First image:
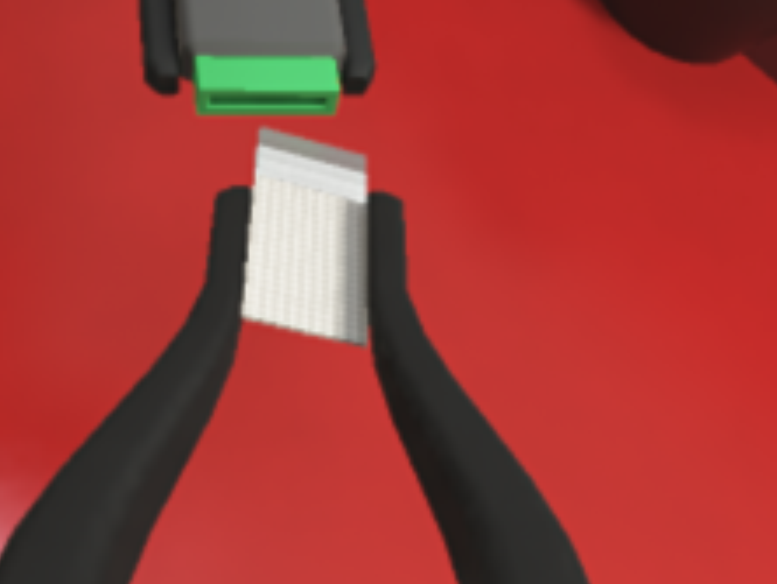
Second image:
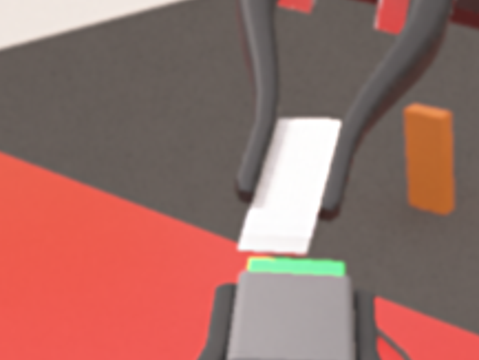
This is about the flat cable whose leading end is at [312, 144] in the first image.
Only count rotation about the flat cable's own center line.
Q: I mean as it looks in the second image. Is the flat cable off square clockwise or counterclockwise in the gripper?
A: Counterclockwise
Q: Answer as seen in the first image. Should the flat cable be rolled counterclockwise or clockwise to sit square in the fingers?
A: Counterclockwise
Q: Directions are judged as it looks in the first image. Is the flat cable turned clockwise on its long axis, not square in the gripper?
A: Yes
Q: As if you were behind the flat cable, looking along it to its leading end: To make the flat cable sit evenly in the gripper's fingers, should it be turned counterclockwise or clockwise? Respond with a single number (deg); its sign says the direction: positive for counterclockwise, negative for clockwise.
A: +15
